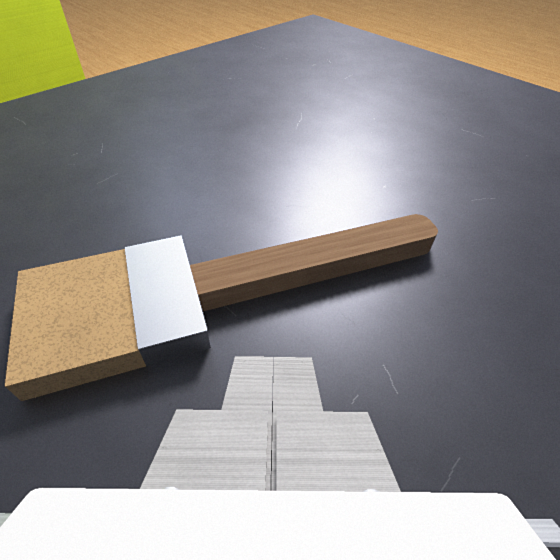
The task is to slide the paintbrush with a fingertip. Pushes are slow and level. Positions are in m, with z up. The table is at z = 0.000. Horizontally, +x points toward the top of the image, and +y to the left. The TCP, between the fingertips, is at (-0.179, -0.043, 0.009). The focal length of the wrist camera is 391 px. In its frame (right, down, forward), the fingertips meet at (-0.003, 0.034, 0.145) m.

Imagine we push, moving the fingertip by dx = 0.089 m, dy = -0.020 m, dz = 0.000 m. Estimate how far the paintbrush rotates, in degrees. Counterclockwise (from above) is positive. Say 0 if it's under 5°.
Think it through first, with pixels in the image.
The push goes from (273, 372) to (313, 218).
In the image, it goes mostly up.
The center of mass is at (197, 287).
The push's line passes right of the center of mass.
Pushing up, right of the center of mass, turns it counterclockwise.
Answer: 22
